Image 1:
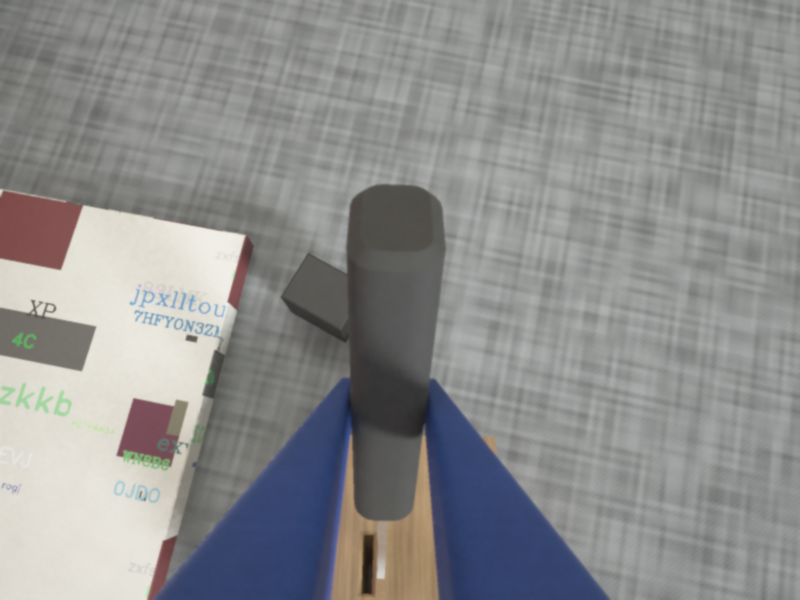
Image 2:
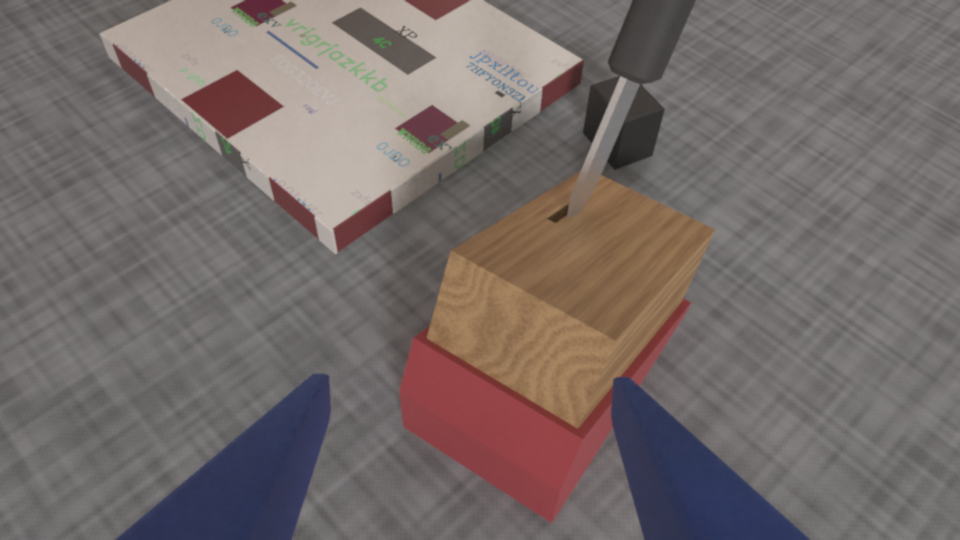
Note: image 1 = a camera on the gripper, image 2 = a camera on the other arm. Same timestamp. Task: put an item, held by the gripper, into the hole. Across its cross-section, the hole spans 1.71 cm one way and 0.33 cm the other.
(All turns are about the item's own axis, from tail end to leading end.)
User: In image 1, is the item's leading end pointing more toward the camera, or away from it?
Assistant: away
